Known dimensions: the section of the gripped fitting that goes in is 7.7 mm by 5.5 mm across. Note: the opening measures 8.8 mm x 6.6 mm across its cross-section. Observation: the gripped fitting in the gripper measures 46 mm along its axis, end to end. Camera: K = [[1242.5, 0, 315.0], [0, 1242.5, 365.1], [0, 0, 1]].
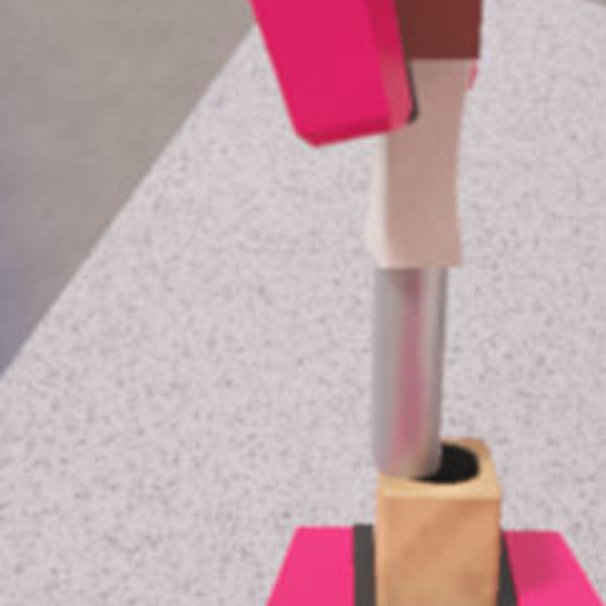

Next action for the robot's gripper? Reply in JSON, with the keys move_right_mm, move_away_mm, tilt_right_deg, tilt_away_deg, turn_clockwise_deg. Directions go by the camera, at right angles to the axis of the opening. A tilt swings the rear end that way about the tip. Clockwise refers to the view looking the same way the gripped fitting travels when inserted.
{"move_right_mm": 2.8, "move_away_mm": 0.3, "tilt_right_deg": 0, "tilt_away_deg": 0, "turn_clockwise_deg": 7}

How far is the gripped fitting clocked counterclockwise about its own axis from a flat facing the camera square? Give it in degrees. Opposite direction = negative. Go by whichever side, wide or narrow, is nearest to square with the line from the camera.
10.5

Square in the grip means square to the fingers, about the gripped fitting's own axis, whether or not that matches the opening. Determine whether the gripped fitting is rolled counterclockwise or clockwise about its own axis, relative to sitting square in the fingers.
counterclockwise

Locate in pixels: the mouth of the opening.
(437, 462)

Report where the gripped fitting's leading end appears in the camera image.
(403, 460)

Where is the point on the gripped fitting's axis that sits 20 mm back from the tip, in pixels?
(412, 224)

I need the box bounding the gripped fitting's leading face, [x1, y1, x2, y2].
[368, 442, 439, 479]

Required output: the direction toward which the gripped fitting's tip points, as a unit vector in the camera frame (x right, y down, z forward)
[-0.01, 0.94, 0.33]

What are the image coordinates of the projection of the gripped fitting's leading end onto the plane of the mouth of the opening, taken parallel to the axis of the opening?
(403, 461)

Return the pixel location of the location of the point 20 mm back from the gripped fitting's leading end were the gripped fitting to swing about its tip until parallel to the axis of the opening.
(412, 224)
